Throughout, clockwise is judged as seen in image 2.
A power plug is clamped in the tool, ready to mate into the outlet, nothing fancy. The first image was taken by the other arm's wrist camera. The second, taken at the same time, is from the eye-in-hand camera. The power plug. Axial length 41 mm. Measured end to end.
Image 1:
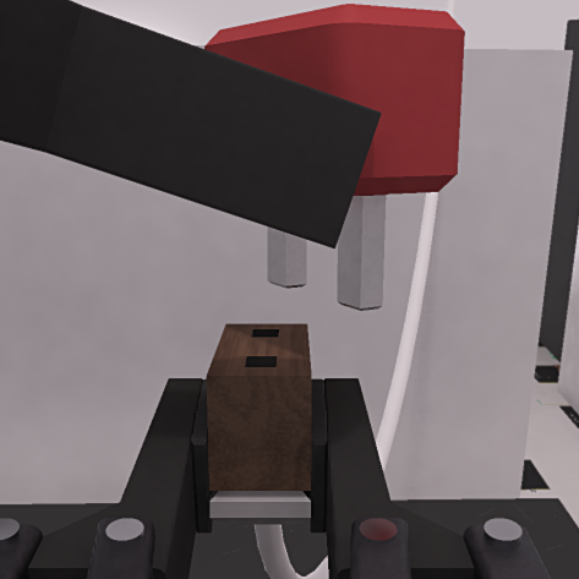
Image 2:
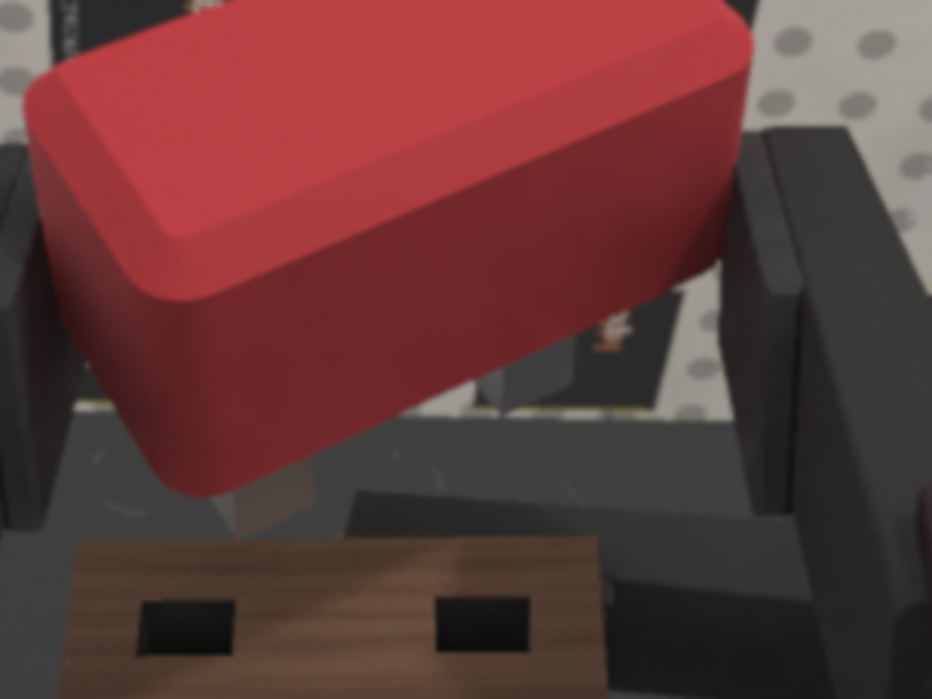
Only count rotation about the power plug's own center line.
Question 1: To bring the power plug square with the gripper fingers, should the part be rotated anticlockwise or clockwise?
clockwise
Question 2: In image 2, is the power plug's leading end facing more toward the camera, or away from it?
away
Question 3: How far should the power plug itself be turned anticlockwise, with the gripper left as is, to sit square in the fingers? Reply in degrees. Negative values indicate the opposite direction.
-30
